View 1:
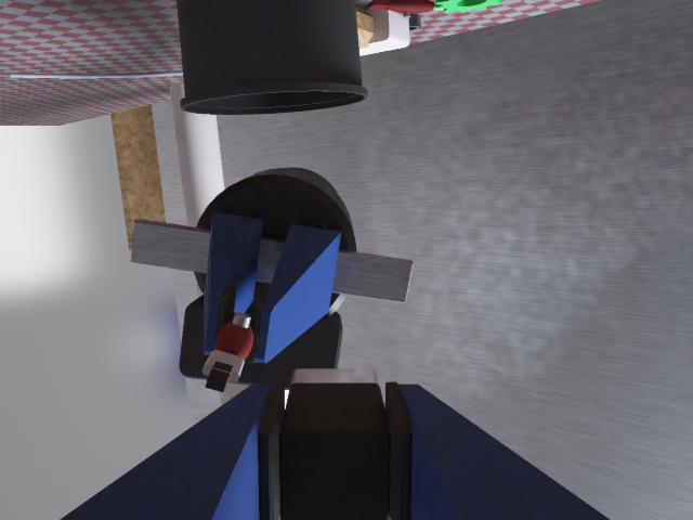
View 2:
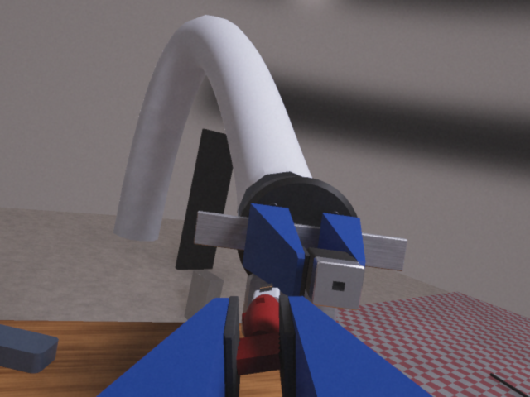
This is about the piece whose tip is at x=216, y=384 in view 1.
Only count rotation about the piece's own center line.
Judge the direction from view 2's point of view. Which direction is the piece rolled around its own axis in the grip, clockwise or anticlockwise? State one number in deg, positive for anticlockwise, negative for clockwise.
8
